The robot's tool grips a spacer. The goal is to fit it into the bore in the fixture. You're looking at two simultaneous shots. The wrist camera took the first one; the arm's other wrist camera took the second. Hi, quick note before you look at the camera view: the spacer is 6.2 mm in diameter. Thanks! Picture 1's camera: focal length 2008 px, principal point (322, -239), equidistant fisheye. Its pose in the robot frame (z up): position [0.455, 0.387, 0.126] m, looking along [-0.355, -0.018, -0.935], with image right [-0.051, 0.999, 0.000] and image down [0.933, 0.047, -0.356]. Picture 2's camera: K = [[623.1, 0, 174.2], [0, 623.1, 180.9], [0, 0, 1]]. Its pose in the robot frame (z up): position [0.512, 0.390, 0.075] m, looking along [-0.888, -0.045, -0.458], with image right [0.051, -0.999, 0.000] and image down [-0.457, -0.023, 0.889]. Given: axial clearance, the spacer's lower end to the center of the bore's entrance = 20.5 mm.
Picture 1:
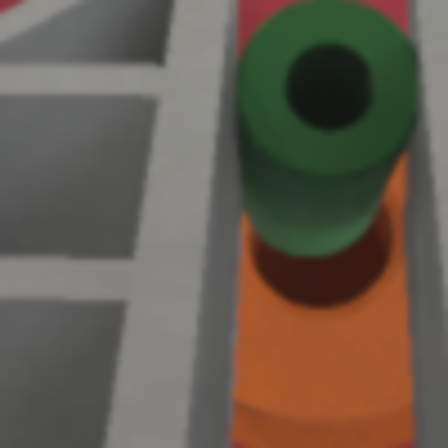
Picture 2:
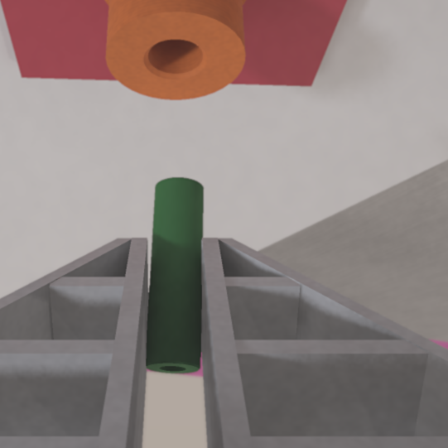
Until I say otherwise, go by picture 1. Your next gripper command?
Tilt the spacer's tail end 2° left, pivoting on its leading end. Then push it straight in.
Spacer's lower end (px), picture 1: (308, 185)
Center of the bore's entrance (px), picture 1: (320, 235)
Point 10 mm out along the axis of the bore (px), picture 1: (320, 209)
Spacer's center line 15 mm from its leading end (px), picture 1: (321, 124)
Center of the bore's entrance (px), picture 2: (175, 60)
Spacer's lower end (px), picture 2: (179, 188)
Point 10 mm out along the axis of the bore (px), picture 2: (175, 120)
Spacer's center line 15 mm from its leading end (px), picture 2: (175, 305)
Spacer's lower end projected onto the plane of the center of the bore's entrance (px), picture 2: (178, 58)
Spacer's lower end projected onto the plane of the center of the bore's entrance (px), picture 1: (311, 243)
